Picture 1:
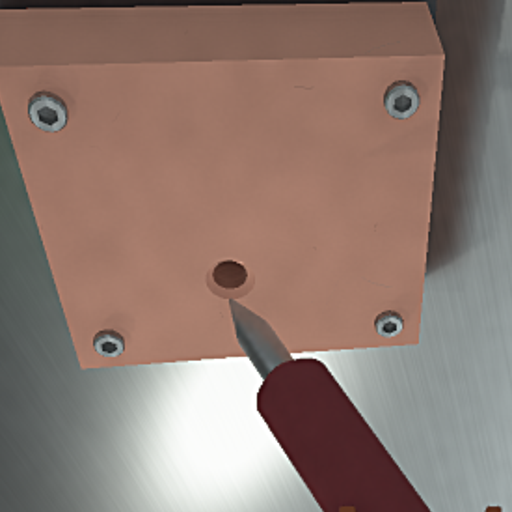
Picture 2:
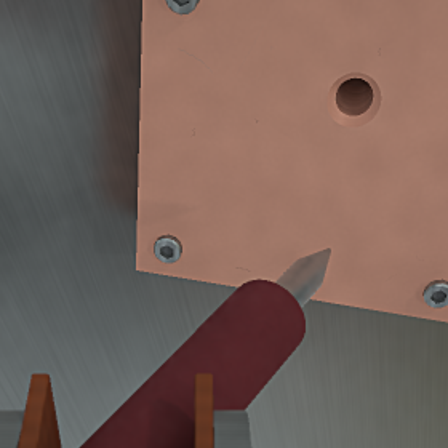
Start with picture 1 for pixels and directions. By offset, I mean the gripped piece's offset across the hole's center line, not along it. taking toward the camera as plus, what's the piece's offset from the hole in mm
+12.3 mm

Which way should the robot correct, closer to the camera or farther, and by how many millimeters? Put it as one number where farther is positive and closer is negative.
+12.3 mm

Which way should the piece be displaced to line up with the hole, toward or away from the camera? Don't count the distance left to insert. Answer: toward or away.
away

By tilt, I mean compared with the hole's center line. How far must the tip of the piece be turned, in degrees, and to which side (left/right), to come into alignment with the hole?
20 degrees, right
